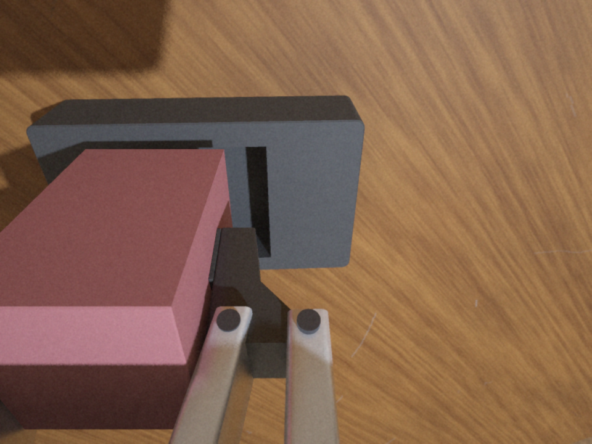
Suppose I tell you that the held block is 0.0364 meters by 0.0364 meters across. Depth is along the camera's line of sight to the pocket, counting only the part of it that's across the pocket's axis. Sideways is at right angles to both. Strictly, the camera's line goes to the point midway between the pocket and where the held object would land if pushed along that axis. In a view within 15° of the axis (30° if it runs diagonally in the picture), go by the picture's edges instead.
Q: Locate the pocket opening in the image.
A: (202, 209)

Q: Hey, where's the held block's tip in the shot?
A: (168, 206)

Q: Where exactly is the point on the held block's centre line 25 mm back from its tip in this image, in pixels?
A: (140, 264)

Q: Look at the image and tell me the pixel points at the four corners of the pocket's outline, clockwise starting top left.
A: (117, 149), (266, 146), (271, 257), (149, 261)

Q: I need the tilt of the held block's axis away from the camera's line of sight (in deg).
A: 37

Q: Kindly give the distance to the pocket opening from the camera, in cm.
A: 12.7 cm

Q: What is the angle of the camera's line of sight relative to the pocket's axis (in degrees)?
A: 35

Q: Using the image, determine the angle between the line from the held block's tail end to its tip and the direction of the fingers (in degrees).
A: 13

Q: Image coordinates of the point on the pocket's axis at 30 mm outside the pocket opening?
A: (185, 273)

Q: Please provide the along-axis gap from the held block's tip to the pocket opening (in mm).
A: 9.2

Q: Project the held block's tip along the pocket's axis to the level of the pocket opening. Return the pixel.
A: (174, 190)

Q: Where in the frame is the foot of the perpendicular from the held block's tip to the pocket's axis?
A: (198, 226)

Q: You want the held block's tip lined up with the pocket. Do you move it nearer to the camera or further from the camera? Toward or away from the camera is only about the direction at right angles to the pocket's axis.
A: Further

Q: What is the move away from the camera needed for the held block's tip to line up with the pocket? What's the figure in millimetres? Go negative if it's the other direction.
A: 3.8

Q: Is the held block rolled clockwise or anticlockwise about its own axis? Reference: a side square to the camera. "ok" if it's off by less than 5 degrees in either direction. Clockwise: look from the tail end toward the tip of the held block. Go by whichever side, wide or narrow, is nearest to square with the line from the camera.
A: Anticlockwise

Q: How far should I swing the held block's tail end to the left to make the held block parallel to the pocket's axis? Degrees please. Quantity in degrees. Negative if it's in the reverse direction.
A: -3

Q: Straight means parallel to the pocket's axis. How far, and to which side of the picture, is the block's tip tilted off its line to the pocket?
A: 3° to the right
